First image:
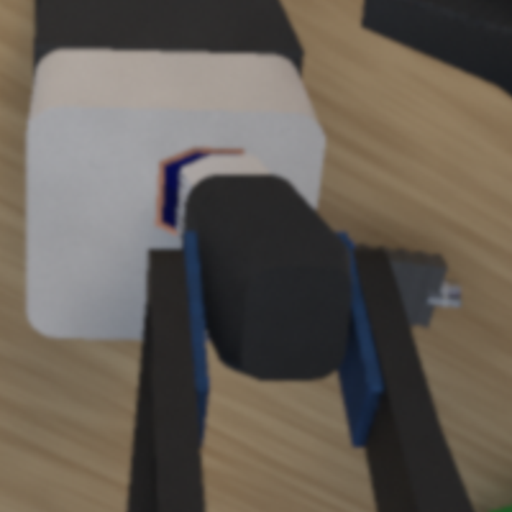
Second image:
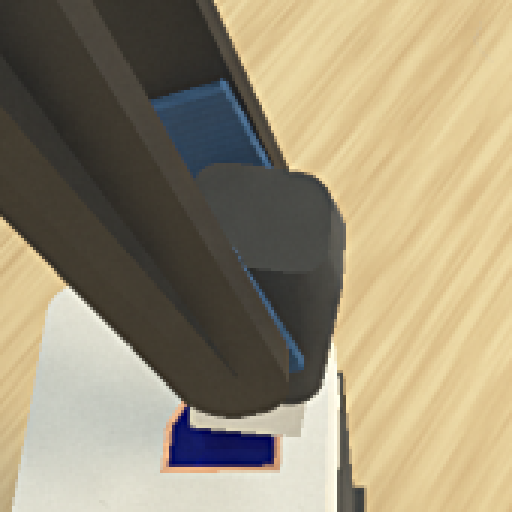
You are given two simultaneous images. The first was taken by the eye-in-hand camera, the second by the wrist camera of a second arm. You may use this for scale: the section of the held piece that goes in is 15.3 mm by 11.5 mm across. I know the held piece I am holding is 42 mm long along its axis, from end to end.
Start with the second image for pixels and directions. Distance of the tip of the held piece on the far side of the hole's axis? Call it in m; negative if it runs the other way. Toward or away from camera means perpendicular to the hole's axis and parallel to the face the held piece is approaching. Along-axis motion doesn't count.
-0.003

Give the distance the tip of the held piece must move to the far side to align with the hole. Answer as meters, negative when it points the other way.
0.003

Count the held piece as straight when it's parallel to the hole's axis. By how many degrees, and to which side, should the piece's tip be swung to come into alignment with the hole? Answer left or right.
7 degrees, right

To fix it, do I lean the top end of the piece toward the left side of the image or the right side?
Left side

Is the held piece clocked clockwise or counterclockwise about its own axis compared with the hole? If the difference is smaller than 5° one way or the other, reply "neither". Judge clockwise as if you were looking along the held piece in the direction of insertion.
neither

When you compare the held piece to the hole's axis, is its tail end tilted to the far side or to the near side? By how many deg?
Near side, 10°

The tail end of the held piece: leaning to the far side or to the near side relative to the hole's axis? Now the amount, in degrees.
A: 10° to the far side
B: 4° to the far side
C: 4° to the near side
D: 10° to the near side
D
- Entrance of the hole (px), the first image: (198, 195)
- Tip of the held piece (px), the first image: (214, 200)
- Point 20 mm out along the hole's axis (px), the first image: (209, 260)
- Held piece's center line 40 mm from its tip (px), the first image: (291, 316)
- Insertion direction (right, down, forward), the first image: [0.00, -0.41, 0.91]
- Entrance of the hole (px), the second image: (223, 431)
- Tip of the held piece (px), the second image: (249, 396)
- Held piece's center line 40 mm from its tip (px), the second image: (260, 229)
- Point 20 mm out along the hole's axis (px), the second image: (201, 352)
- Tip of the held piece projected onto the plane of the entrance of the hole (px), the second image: (258, 438)
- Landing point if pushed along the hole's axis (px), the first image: (208, 166)

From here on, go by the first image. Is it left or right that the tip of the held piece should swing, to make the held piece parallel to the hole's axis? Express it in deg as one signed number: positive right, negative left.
9
